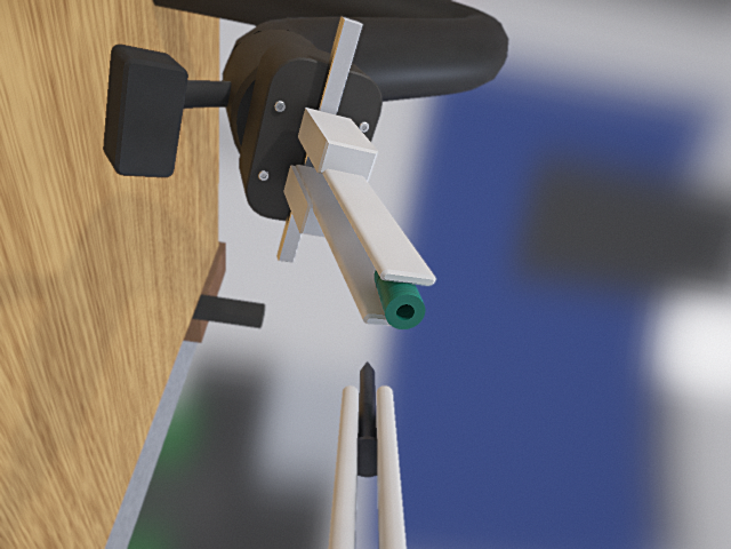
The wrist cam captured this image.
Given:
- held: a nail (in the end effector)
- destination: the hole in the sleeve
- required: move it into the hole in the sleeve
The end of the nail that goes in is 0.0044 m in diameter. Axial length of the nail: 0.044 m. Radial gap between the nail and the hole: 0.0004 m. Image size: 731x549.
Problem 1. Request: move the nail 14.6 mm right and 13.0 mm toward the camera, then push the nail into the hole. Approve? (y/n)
No. Tilt the nail's tail end 4.8° right and 11.0° away from the camera, pivoting on its tip. Then make that move, and slide it straight in.
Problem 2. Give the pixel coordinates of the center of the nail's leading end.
(367, 362)
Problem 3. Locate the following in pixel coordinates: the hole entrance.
(405, 312)
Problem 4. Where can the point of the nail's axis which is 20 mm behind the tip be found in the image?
(367, 398)
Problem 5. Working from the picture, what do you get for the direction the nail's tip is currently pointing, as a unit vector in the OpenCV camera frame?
[0.02, -0.31, 0.95]
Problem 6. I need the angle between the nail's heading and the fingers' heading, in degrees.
0.0°
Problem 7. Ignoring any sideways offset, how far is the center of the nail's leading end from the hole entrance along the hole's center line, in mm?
0.2 mm
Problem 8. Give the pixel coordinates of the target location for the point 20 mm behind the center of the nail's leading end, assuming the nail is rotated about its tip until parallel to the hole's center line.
(377, 408)
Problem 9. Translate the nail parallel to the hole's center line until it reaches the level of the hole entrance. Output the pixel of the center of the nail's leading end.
(367, 362)
